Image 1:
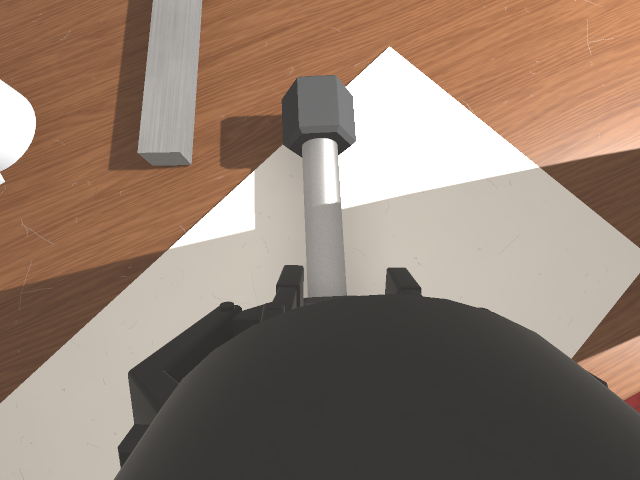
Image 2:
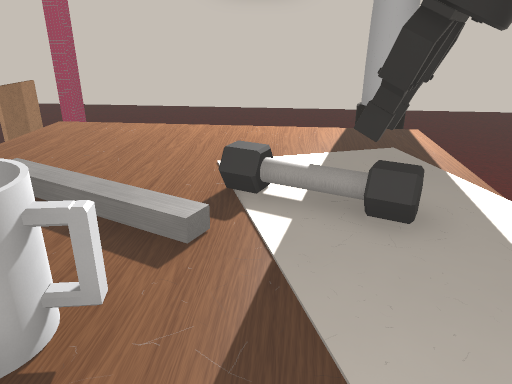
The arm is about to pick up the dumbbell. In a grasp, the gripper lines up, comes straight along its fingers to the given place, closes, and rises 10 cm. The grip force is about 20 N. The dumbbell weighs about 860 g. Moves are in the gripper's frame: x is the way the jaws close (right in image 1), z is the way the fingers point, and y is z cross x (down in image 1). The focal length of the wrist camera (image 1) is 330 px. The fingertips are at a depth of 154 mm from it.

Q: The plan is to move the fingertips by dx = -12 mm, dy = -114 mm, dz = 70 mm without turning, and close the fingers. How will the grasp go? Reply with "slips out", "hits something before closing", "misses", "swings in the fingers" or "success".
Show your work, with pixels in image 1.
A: Open fingertips: [292, 63] and [356, 64]
Their height above the table: 55 mm
Way in: clear.
Between the pads: nothing. They close 9 mm short of it.
Answer: misses
